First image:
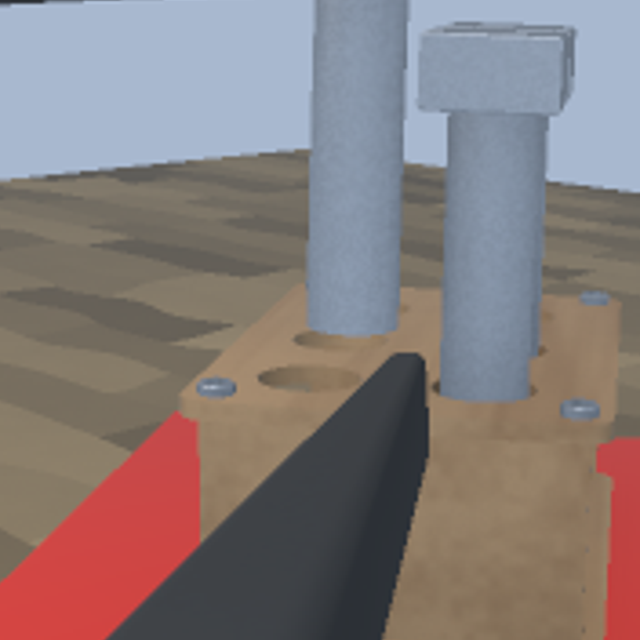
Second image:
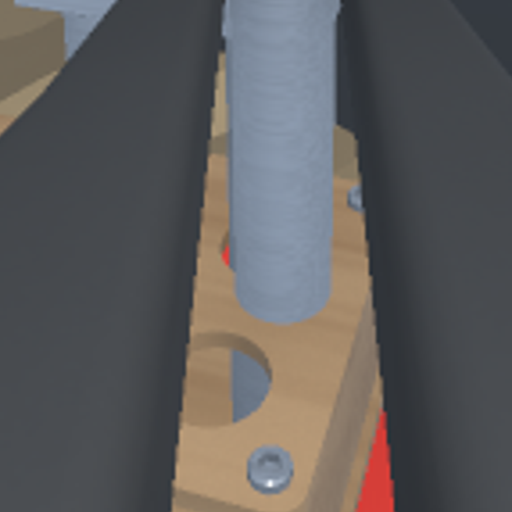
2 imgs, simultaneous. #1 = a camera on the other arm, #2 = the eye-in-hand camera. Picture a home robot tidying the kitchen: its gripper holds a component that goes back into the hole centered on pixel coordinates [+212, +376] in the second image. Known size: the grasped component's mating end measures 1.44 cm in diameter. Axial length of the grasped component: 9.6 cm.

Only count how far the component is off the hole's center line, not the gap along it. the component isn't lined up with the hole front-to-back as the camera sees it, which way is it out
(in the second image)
back, away from the camera
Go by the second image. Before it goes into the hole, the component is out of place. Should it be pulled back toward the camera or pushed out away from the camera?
Pulled back
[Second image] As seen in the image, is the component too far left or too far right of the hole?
Too far right
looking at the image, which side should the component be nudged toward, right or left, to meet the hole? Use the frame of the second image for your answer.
left
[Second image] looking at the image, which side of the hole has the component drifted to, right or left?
right
